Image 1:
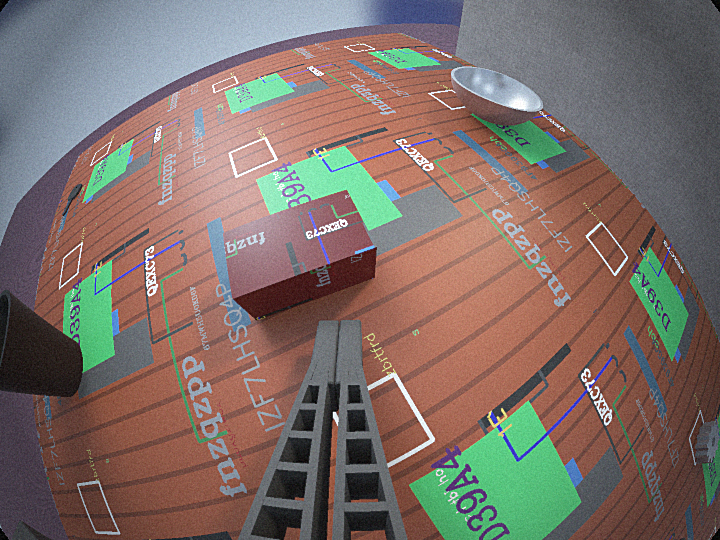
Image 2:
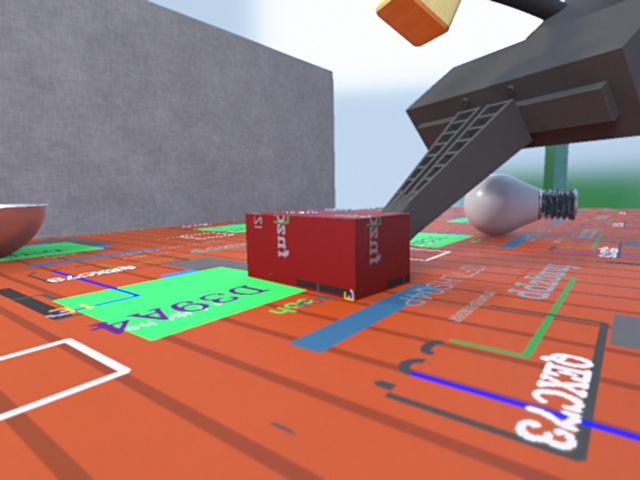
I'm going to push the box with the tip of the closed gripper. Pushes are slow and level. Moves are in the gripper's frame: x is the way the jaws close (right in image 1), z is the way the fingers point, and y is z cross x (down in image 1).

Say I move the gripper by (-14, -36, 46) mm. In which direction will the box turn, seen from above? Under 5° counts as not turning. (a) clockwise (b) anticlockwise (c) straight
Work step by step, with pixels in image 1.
The push goes from (340, 335) to (316, 232).
In image 1, it goes mostly up.
The center of mass is at (299, 255). Projected to the push's height, it's at (302, 262).
The push's line passes right of the center of mass.
Pushing up, right of the center of mass, turns it counterclockwise.
Answer: b

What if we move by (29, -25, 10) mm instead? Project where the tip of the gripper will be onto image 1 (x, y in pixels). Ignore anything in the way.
(403, 274)
